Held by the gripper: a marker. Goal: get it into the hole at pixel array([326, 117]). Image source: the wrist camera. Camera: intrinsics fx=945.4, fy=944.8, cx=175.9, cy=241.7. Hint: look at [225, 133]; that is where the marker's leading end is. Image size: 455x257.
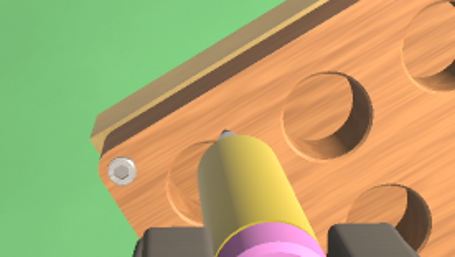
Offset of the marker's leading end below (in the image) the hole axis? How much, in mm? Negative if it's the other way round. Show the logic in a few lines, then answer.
Leading end at [225, 133], hole at [326, 117]
Gap along the axis ≈ 10.3 mm
Pushed straight in, it lands at [222, 123]
Its miss has a component of 5.2 px toward the bottom of the picture
Scale that way ≈ 4.28 px/mm
Offset = 5.2 / 4.28 = 1.2 mm
Answer: +1.2
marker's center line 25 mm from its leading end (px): [233, 160]
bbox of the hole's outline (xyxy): [283, 74, 370, 160]
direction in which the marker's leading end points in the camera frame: [-0.02, -0.32, 0.95]
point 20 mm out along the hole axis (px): [342, 136]
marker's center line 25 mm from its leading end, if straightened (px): [233, 160]
